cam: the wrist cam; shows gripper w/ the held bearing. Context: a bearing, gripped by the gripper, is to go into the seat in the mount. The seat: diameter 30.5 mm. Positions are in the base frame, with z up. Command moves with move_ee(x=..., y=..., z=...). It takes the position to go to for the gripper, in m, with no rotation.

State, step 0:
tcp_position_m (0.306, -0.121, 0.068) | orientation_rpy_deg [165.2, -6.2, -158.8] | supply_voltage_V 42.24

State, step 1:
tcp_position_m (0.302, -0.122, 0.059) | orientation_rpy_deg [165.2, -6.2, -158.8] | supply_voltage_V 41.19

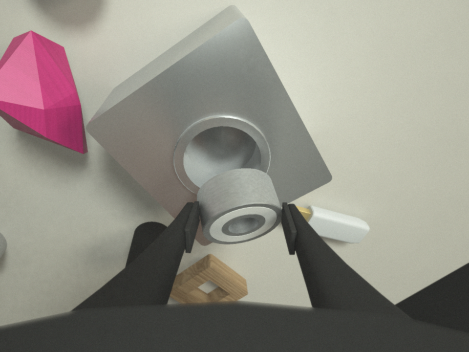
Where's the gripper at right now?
(0.302, -0.122, 0.059)
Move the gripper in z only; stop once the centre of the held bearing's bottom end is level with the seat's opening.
move_ee(x=0.302, y=-0.122, z=0.051)
